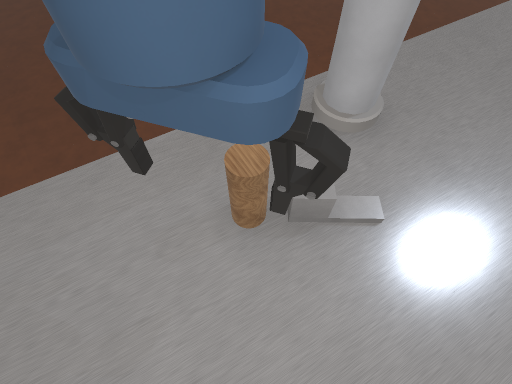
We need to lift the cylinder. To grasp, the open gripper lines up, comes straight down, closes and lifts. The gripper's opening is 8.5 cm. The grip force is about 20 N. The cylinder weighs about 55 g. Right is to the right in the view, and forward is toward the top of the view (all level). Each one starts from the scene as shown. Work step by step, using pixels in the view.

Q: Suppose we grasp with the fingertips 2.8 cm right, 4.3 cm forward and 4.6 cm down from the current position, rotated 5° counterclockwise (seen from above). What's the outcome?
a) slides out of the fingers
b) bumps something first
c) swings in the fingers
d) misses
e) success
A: Open fingertips: (206, 164) and (302, 182)
Their height above the table: 6.6 cm
Way in: clear.
The fingers overlap it by 2.3 cm from their tips.
Width at the pads: 3.6 cm
Once gripped, the pads press on it head-on.
Weight: about 55 g
Center of mass: (248, 189), 0.4 cm horizontally from the middle of where it's gripped
The pads can hold that.
Answer: e

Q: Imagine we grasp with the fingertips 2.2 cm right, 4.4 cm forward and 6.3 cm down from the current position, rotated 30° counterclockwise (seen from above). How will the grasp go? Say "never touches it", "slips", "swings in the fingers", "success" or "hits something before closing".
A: Open fingertips: (199, 192) and (291, 176)
Their height above the table: 4.9 cm
Way in: clear.
The fingers overlap it by 4.1 cm from their tips.
Width at the pads: 3.5 cm
Once gripped, the pads press on it head-on.
Weight: about 55 g
Center of mass: (248, 189), 0.3 cm horizontally from the middle of where it's gripped
The pads can hold that.
Answer: success

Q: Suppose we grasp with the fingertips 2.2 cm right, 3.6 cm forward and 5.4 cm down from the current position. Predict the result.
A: Open fingertips: (200, 173) and (293, 198)
Their height above the table: 5.8 cm
Way in: clear.
The fingers overlap it by 3.2 cm from their tips.
Width at the pads: 3.5 cm
Once gripped, the pads press on it head-on.
Weight: about 55 g
Center of mass: (248, 189), 0.5 cm horizontally from the middle of where it's gripped
The pads can hold that.
Answer: It's held firmly, and lifts cleanly.

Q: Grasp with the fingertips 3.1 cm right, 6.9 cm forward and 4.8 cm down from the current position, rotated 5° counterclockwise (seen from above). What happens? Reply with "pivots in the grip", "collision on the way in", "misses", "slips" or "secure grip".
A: Open fingertips: (211, 143) and (302, 160)
Their height above the table: 6.5 cm
Way in: clear.
Between the pads: nothing. They close 0.5 cm to the side of it.
Answer: misses

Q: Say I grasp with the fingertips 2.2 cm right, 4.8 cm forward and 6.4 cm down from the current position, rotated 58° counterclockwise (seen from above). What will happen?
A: Open fingertips: (208, 206) and (279, 157)
Their height above the table: 4.8 cm
Way in: clear.
The fingers overlap it by 4.1 cm from their tips.
Width at the pads: 3.5 cm
Once gripped, the pads press on it about 5° from head-on.
Weight: about 55 g
Center of mass: (248, 189), 0.7 cm horizontally from the middle of where it's gripped
The pads can hold that.
Answer: It's held firmly, and lifts cleanly.

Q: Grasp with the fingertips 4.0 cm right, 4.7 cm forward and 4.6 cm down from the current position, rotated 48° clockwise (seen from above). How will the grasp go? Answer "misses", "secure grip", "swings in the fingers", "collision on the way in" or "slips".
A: Open fingertips: (247, 136) and (289, 209)
Their height above the table: 6.6 cm
Way in: clear.
The fingers overlap it by 2.3 cm from their tips.
They meet a corner or a slope.
That's too steep for friction to hold.
Answer: slips

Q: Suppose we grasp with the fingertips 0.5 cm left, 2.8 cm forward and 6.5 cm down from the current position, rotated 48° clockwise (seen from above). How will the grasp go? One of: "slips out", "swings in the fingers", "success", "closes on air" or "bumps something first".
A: Open fingertips: (200, 164) and (233, 240)
Their height above the table: 4.7 cm
Way in: clear.
Between the pads: nothing. They close 0.7 cm to the side of it.
Answer: closes on air

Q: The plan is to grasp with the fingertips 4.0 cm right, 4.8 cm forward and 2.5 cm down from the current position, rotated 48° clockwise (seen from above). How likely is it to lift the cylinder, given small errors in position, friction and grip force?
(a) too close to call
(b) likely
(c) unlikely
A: Open fingertips: (246, 119) and (292, 194)
Their height above the table: 8.7 cm
Way in: clear.
The fingers overlap it by 0.3 cm from their tips.
They only catch its edge, so the first finger pushes it aside.
Answer: c
